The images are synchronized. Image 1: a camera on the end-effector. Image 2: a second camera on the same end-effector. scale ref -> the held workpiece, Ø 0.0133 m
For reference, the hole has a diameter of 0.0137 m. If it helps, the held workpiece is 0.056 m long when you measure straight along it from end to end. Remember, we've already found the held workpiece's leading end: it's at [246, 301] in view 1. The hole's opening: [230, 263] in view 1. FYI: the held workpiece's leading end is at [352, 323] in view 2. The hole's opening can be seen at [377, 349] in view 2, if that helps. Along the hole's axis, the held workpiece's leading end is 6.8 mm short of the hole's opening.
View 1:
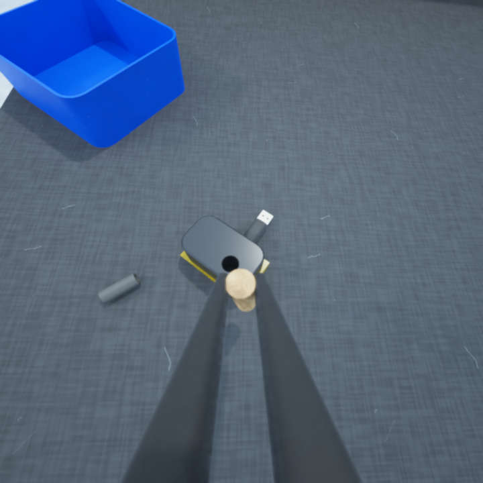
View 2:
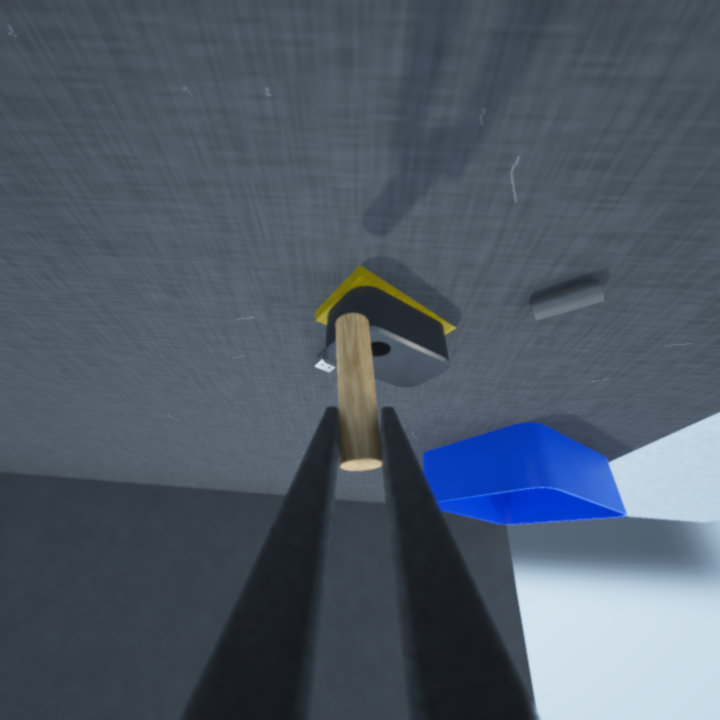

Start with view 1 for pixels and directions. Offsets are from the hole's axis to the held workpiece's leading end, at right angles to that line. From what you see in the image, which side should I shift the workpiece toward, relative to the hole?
The left

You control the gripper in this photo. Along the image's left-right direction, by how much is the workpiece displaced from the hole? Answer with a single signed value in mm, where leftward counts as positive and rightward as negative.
-11.8 mm

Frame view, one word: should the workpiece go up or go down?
up

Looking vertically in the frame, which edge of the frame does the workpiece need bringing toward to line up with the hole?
The top edge

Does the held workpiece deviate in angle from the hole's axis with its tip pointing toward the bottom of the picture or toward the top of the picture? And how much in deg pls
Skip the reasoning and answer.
Up, 1°

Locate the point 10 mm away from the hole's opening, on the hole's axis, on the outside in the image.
[229, 259]

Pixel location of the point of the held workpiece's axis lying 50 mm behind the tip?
[241, 286]

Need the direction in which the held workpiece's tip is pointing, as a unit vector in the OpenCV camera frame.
[0.07, 0.40, 0.91]

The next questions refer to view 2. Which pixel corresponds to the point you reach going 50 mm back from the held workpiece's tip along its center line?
[360, 445]

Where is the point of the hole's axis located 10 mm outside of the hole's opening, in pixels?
[377, 366]

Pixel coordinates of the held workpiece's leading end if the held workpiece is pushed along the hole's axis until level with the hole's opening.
[352, 310]

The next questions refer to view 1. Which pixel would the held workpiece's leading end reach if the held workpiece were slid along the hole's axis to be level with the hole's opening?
[246, 303]
